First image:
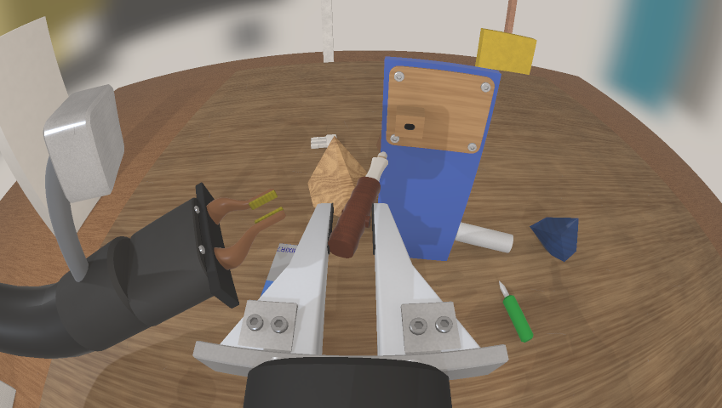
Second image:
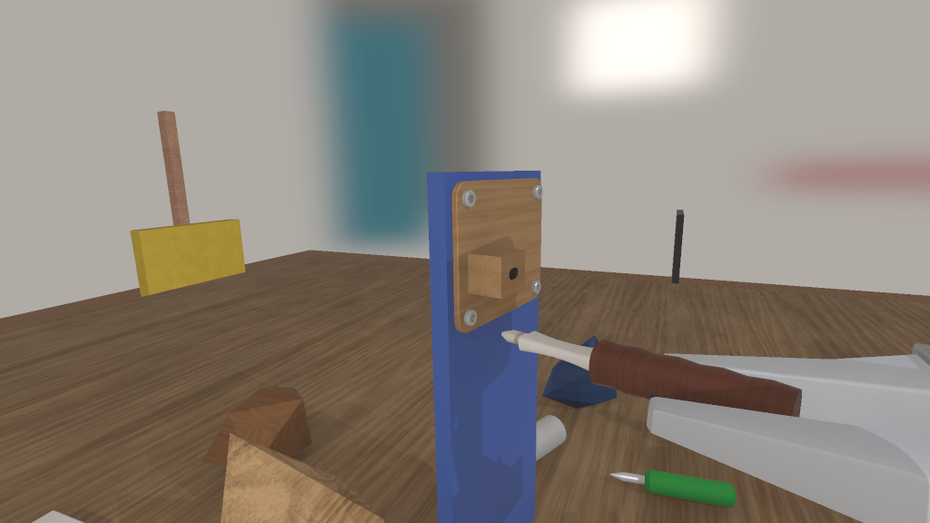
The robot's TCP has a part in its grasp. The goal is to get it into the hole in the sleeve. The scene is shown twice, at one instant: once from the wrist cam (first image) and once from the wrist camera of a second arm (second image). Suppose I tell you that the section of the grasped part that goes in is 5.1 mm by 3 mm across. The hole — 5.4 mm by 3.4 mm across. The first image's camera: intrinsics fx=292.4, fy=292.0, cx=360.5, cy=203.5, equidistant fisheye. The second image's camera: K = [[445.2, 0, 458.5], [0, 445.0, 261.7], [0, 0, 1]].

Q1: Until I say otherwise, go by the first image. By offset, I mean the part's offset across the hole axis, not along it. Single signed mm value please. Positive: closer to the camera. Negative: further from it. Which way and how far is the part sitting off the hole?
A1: -16.0
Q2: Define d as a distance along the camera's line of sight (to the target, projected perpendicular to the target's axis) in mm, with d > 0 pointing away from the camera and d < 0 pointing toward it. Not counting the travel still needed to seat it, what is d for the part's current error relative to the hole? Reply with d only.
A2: 16.0
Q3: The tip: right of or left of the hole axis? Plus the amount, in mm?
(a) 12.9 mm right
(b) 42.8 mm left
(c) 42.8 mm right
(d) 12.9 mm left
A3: d
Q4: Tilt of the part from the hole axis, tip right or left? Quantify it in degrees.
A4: Right, 9°
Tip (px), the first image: (384, 152)
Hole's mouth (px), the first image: (409, 126)
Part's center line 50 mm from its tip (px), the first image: (357, 210)
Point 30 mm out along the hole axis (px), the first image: (409, 156)
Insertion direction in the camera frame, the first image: [0.14, -0.67, 0.72]
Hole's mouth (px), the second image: (513, 273)
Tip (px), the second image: (503, 333)
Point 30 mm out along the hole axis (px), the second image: (604, 285)
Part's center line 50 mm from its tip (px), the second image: (673, 382)
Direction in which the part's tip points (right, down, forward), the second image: [-0.71, -0.11, 0.70]
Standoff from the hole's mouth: 3.9 mm
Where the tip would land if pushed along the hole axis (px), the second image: (492, 331)
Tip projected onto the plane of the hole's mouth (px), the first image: (384, 149)
